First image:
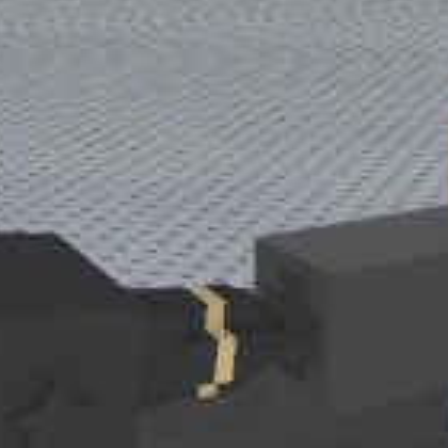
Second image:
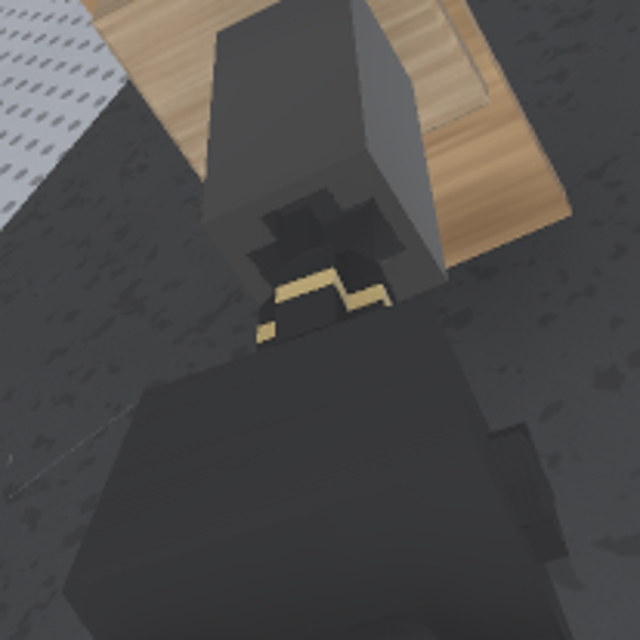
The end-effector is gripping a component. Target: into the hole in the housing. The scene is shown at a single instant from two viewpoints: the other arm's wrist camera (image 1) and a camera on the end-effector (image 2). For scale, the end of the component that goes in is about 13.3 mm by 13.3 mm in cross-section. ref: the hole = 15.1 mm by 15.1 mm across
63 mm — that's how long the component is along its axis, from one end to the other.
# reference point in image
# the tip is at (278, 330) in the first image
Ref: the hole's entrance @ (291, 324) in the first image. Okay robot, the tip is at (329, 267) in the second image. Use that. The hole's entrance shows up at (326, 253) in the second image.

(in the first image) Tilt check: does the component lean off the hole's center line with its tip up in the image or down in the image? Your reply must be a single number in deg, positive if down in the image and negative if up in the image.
3
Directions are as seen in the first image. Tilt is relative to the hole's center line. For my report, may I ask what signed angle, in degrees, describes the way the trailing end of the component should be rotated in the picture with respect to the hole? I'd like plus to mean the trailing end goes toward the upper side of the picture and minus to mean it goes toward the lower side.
-3°
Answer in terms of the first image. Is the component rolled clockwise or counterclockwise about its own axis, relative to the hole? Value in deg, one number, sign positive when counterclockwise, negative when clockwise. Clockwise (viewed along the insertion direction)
-5
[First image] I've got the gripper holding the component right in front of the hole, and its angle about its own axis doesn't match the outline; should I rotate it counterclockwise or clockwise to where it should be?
Rotate it 5° counterclockwise.
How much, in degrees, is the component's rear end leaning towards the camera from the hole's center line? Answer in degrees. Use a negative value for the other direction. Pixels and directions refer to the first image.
3
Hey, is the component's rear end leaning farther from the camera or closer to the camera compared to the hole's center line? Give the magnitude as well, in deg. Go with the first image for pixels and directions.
Closer, 3 degrees
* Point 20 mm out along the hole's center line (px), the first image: (160, 351)
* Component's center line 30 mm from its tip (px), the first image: (78, 357)
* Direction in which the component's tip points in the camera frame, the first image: [0.87, -0.15, 0.47]
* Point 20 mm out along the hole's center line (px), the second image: (333, 380)
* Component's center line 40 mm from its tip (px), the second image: (337, 543)
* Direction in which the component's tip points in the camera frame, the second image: [-0.01, -0.47, 0.88]
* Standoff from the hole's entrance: 2 mm
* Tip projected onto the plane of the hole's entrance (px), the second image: (328, 256)
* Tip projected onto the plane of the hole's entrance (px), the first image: (291, 328)
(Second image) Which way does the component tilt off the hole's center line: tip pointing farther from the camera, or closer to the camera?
Farther
